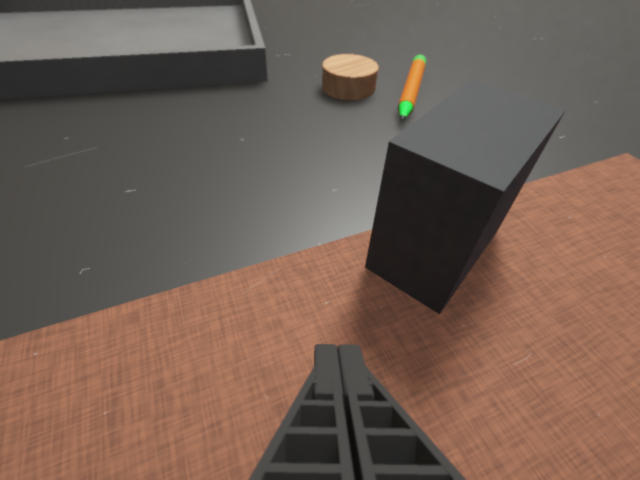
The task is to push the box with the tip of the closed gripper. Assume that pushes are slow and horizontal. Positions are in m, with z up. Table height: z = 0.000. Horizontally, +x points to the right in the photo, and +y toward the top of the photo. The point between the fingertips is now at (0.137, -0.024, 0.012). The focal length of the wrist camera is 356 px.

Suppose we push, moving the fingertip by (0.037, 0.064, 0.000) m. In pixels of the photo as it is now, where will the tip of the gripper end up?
(402, 240)

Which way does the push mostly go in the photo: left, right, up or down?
up

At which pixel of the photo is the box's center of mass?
(455, 196)

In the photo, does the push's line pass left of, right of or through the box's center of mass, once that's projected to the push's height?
Left of it

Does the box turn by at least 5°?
Yes.
